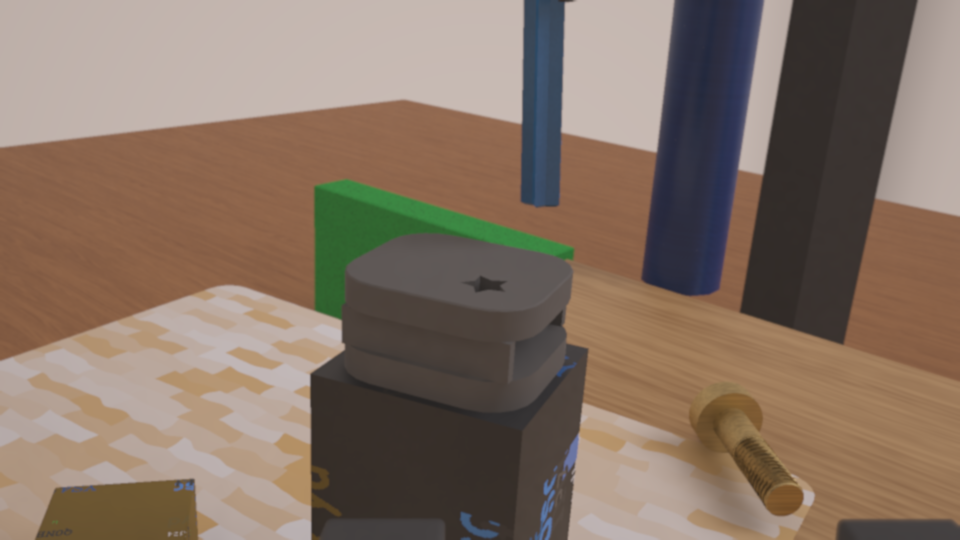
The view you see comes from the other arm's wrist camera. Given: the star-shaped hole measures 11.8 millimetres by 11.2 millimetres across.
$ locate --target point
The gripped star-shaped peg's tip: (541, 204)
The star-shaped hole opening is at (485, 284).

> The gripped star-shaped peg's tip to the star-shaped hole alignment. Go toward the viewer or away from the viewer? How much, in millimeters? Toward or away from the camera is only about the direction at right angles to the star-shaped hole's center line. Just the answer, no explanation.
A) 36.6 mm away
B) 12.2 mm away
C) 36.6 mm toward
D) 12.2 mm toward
C
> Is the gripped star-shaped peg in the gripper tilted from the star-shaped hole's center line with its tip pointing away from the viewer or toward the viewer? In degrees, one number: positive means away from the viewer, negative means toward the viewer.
-4
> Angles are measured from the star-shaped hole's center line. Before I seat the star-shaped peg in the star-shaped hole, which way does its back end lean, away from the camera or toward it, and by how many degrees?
Away from the camera, by 4 degrees.
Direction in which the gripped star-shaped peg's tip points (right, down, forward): [0.00, 0.96, 0.28]
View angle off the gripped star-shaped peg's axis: 78 degrees
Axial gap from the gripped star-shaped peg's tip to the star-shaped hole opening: 10.5 mm
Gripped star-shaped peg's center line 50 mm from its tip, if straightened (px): (558, 14)
